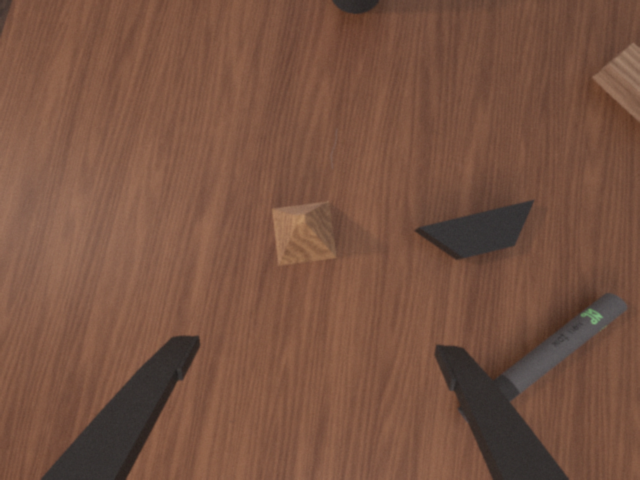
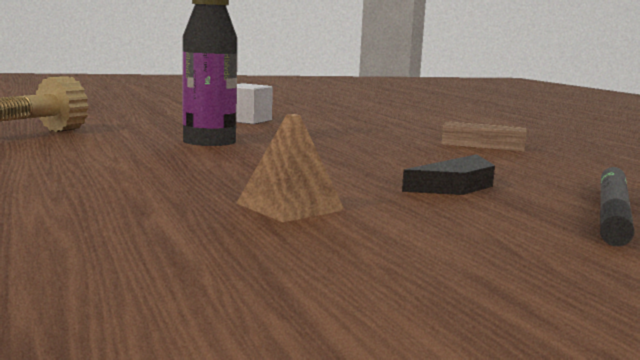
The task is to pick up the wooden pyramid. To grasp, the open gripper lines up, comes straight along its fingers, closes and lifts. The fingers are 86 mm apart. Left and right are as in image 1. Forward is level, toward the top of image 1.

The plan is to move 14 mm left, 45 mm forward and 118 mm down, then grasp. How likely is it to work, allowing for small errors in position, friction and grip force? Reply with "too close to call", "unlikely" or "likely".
unlikely

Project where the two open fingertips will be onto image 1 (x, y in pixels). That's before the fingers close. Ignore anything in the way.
(238, 252) and (358, 257)

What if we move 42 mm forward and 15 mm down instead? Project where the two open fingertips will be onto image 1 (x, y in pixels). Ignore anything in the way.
(216, 234) and (418, 241)

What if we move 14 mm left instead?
(161, 340) and (396, 349)

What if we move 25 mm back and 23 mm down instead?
(215, 393) and (420, 401)
